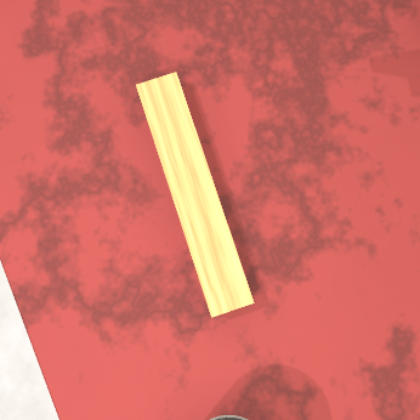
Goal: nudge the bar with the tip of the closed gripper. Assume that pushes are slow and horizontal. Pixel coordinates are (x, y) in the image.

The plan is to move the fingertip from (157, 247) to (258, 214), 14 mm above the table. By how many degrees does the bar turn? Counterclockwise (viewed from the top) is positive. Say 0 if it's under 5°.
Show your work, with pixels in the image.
In the image, it goes mostly right.
The center of mass is at (194, 192).
The push's line passes below the center of mass.
Pushing right, below the center of mass, turns it counterclockwise.
Answer: 36
